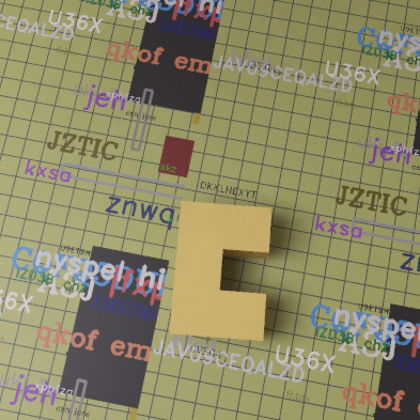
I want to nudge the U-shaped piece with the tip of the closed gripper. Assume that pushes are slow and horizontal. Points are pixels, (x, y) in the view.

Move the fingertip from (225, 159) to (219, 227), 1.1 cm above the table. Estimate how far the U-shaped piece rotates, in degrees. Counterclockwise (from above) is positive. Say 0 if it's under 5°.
0
